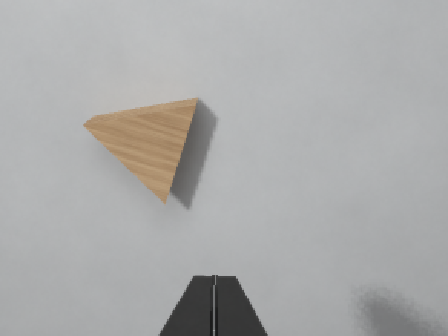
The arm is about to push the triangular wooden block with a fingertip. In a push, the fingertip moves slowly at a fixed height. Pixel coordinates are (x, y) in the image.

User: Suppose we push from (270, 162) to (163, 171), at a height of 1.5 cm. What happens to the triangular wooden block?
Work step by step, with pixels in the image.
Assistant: In the image, it goes mostly left.
The center of mass is at (150, 139).
The push's line passes below the center of mass.
Pushing left, below the center of mass, turns it clockwise.
Answer: It slides, and turns clockwise by about 20° (seen from above).
